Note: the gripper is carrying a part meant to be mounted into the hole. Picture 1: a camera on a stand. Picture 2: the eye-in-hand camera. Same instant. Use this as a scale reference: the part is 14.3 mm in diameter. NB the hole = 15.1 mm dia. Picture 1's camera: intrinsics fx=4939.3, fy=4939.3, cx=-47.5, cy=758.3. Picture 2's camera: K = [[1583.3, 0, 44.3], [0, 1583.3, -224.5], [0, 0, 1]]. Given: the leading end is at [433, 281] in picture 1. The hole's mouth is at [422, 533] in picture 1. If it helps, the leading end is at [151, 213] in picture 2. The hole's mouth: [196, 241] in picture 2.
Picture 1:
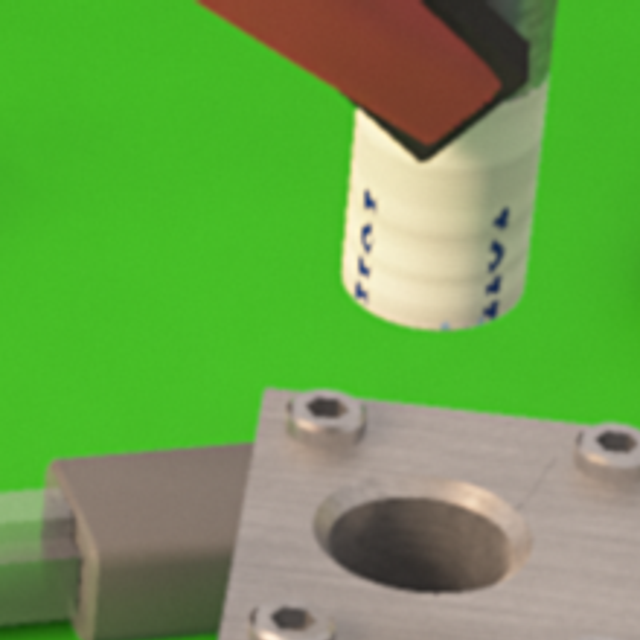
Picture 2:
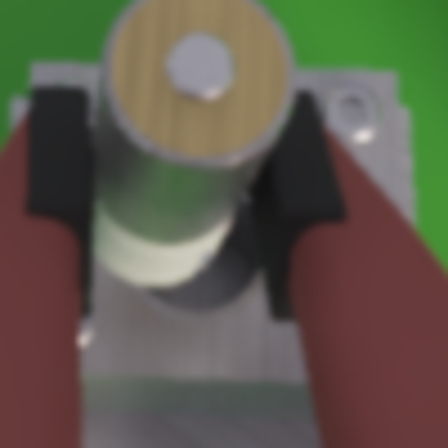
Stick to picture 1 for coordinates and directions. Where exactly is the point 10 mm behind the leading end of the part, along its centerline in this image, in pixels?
[444, 174]

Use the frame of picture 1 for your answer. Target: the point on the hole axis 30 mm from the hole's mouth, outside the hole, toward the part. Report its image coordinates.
[463, 204]

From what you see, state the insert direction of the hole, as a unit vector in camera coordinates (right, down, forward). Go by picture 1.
[-0.05, 0.81, 0.58]

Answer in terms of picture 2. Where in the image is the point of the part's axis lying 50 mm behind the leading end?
[199, 69]

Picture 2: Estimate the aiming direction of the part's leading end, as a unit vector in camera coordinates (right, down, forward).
[-0.01, 0.46, 0.89]

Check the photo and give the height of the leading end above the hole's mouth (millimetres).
20.5 mm

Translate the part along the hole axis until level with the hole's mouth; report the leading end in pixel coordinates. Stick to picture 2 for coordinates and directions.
[155, 254]

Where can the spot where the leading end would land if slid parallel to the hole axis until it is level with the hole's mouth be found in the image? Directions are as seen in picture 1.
[406, 501]

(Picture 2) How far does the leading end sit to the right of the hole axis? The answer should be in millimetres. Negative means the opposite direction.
-4.6

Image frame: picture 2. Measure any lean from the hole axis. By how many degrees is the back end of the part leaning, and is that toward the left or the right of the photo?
5°, toward the right.

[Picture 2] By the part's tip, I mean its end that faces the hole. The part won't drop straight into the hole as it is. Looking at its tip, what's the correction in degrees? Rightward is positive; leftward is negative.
+5°

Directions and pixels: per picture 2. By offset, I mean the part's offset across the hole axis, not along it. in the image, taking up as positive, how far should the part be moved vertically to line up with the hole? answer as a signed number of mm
+1.4 mm

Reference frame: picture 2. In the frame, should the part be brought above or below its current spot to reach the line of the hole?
Above

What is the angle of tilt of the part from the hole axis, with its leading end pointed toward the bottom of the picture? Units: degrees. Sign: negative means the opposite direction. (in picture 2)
-1

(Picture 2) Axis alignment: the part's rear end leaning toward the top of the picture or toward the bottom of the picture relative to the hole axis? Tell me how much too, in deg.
Down, 1 degree

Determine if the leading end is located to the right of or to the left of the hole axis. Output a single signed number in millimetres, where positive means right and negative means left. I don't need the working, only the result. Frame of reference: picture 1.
-1.6

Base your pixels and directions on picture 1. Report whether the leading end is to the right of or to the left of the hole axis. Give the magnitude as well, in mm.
Left, 1.6 mm
